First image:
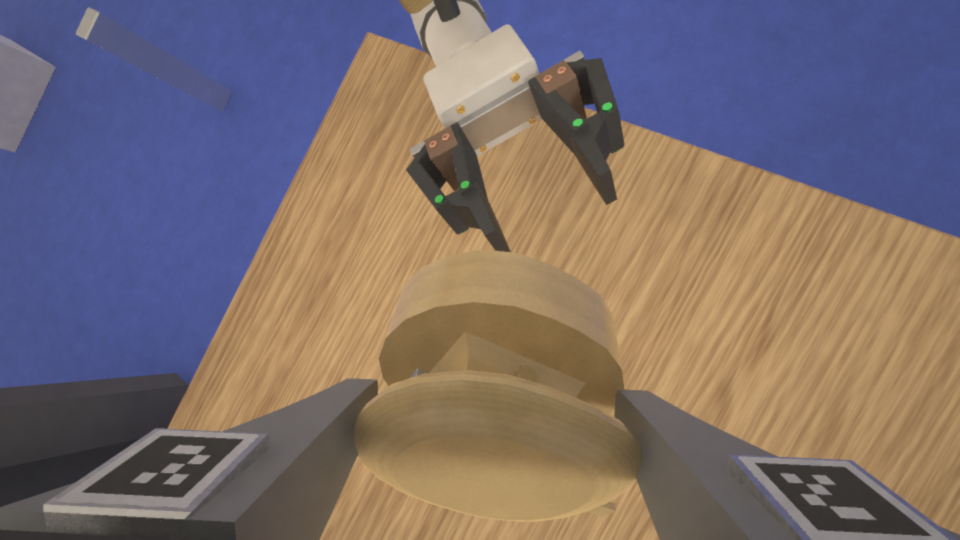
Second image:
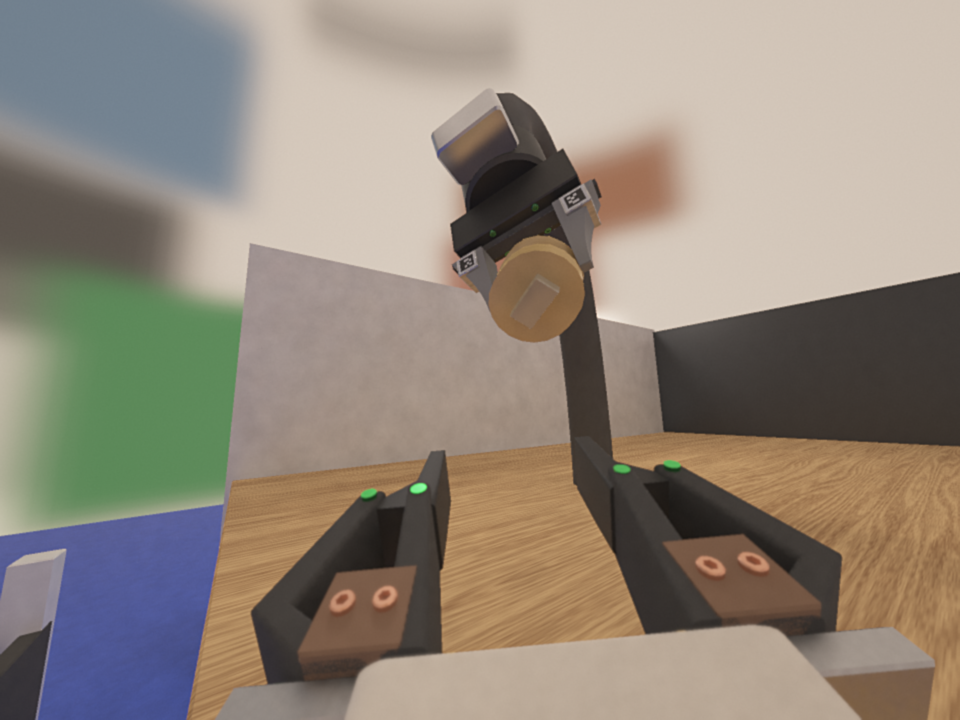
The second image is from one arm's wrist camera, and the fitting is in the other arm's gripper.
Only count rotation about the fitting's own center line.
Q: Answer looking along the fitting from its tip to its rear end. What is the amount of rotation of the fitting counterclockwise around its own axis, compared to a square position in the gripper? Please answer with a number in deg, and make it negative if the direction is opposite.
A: 29
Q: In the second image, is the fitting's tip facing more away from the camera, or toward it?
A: toward
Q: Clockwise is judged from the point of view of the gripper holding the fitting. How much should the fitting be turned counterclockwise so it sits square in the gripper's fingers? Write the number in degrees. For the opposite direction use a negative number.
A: 29
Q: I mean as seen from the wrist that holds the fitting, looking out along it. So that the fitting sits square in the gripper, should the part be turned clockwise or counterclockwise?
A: counterclockwise
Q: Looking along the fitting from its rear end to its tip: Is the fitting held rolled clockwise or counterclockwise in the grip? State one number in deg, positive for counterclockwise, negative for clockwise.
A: -29
